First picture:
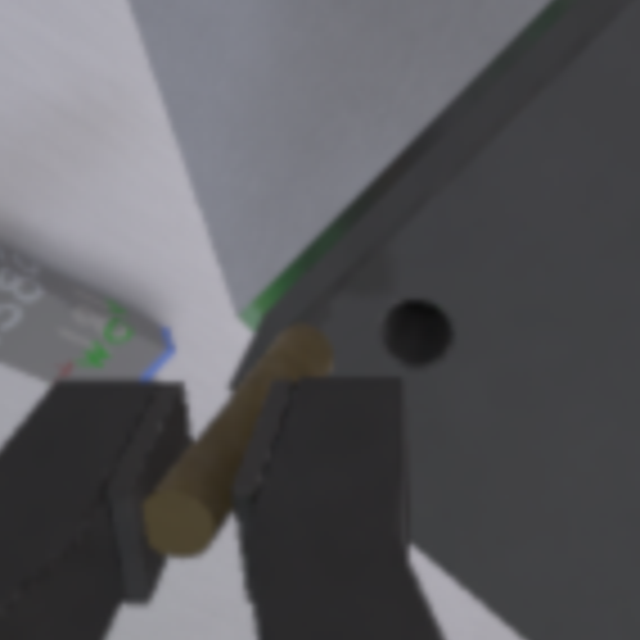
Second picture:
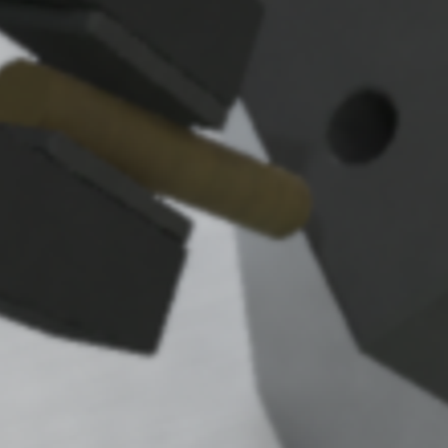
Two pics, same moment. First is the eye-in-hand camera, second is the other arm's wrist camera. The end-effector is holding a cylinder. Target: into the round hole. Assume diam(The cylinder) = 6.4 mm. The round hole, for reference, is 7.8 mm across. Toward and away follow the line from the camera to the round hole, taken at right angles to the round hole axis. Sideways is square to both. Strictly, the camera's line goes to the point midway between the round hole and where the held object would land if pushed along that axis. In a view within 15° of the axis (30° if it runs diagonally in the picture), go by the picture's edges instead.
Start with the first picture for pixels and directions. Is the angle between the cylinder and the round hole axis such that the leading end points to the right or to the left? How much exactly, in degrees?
Right, 7 degrees
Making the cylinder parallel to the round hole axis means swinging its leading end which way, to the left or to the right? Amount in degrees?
Left, 7 degrees
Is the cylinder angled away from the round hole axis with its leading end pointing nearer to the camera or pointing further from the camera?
Nearer
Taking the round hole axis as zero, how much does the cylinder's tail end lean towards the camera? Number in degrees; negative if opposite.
-3
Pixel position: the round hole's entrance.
(416, 333)
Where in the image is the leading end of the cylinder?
(304, 353)
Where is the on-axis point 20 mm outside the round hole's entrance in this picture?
(399, 408)
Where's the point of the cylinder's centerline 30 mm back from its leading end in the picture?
(206, 485)
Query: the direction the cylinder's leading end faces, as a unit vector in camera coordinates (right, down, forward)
[0.09, -0.44, 0.90]
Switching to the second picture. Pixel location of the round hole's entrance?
(359, 125)
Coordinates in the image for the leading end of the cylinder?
(281, 206)
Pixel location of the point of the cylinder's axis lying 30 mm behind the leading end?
(74, 121)
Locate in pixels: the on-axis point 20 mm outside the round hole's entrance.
(246, 37)
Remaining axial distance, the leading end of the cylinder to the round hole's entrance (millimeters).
7.0 mm
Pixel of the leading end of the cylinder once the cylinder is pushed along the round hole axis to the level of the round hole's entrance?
(321, 232)
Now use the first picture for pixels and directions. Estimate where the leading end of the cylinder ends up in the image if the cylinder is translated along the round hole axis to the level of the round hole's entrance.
(314, 329)
